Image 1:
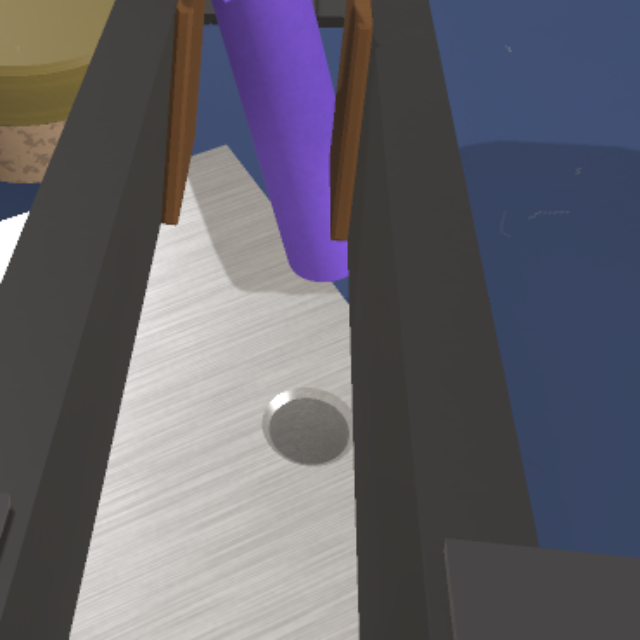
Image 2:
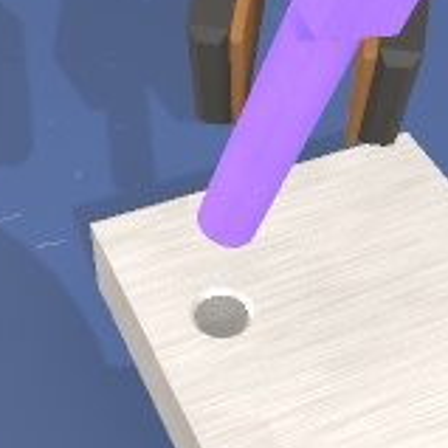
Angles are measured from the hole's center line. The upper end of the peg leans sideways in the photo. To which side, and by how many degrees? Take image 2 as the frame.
Right, 16°
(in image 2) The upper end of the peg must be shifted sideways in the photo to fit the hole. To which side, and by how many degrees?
Left, 16°
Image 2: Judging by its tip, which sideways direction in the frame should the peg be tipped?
Right
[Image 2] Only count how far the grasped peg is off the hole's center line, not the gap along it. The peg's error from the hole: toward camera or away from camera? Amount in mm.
Toward camera, 4 mm.
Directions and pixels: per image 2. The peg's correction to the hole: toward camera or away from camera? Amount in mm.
Away from camera, 4 mm.
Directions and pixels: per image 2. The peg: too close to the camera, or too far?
Too close
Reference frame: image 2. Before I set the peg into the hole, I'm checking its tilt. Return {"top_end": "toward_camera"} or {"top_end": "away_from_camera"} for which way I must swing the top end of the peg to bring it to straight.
{"top_end": "away_from_camera"}
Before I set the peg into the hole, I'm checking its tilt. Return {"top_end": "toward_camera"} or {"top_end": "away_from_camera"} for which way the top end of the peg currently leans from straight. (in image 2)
{"top_end": "toward_camera"}
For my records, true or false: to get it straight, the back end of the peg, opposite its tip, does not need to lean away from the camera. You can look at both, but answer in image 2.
False
